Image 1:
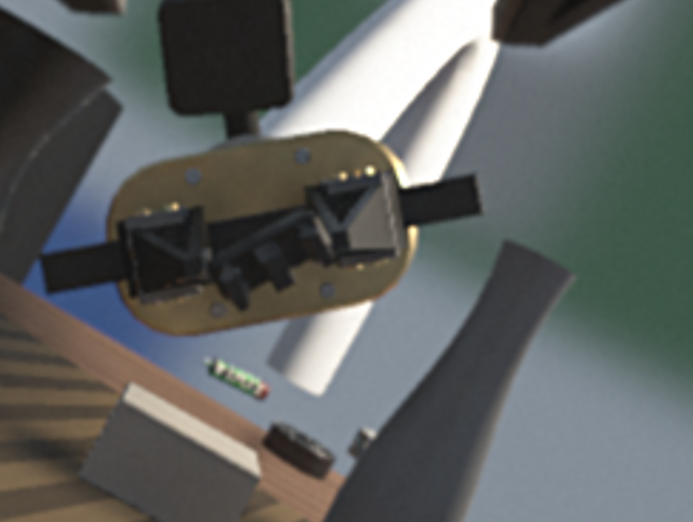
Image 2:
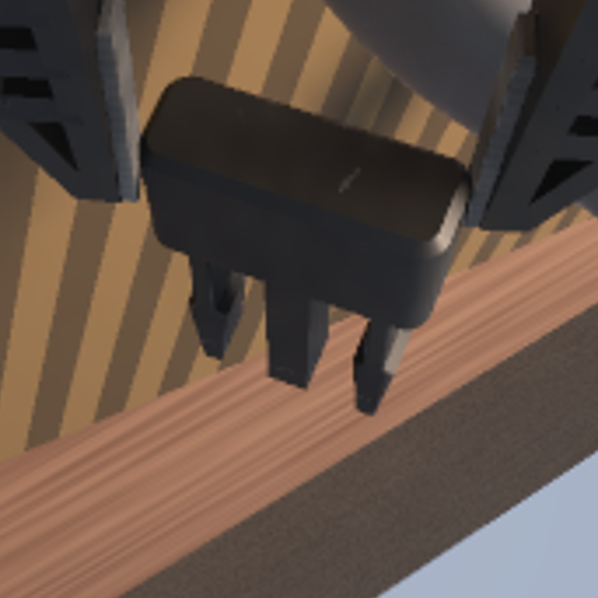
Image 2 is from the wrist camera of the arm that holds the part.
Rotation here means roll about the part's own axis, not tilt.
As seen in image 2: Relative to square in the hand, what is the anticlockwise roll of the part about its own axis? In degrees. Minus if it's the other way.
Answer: -17

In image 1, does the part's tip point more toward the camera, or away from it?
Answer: Toward

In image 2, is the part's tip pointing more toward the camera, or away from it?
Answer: Away

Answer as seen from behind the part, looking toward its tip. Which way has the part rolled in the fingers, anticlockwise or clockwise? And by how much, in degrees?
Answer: Clockwise, 17 degrees

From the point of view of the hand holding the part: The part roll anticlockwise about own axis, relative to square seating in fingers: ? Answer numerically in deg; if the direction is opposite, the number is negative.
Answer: -17
